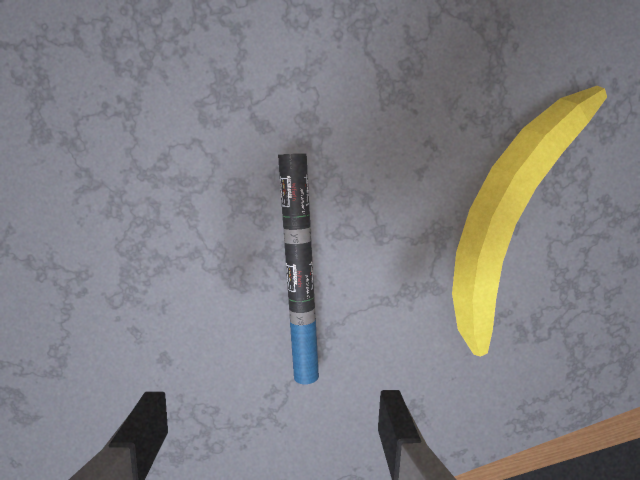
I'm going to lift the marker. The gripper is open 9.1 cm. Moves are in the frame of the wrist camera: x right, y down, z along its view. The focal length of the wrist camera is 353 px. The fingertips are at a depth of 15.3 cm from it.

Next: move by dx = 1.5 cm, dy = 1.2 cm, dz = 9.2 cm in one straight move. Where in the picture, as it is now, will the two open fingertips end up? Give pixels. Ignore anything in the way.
(247, 364) and (379, 363)

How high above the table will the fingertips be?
-0.8 cm

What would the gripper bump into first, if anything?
The table

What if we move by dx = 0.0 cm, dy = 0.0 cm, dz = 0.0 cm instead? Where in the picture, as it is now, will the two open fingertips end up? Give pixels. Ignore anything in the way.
(167, 412) and (379, 410)

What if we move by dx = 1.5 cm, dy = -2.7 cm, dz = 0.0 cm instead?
(203, 349) and (414, 349)

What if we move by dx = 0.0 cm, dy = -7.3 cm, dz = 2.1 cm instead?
(186, 241) and (371, 244)

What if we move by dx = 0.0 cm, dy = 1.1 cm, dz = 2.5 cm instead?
(189, 410) and (371, 408)

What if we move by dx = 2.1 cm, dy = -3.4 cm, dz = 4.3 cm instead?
(238, 312) and (402, 313)

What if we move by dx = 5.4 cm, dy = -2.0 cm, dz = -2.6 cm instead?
(288, 392) and (538, 391)

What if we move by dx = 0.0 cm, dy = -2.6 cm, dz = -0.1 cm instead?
(165, 353) and (379, 353)
